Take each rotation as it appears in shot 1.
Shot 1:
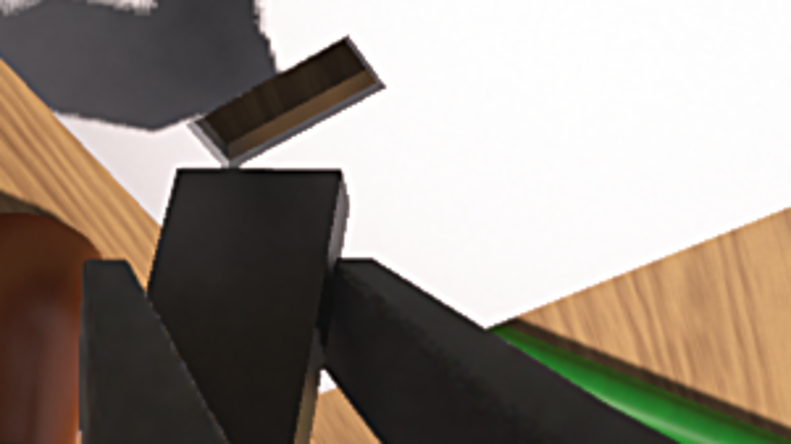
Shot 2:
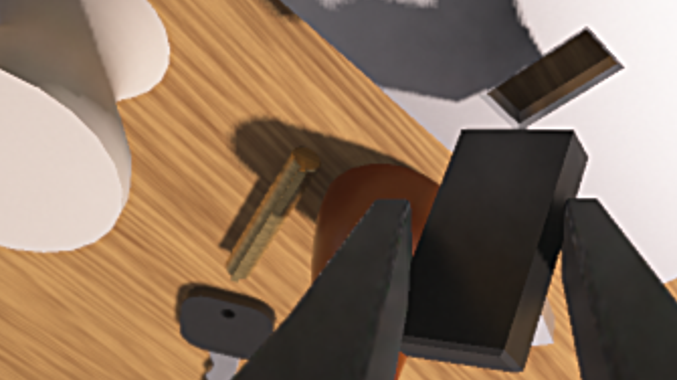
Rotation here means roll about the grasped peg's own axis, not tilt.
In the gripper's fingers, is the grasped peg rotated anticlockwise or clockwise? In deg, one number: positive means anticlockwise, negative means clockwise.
+24.3

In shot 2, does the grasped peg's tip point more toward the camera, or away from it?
Away

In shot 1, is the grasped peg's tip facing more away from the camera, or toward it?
Away
